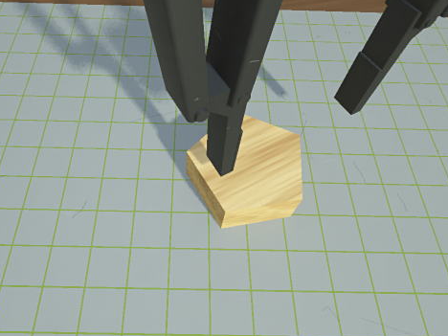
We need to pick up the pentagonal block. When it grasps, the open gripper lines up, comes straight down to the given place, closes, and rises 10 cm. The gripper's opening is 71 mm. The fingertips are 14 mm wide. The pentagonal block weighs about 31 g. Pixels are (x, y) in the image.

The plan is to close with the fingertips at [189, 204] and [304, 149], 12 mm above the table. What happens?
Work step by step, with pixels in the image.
Way in: clear.
The fingers overlap it by 9 mm from their tips.
Width at the pads: 57 mm
Once gripped, the pads press on it head-on.
Weight: about 31 g
Center of mass: [246, 169], 5 mm horizontally from the middle of where it's gripped
The pads can hold that.
Answer: It's held firmly, and lifts cleanly.
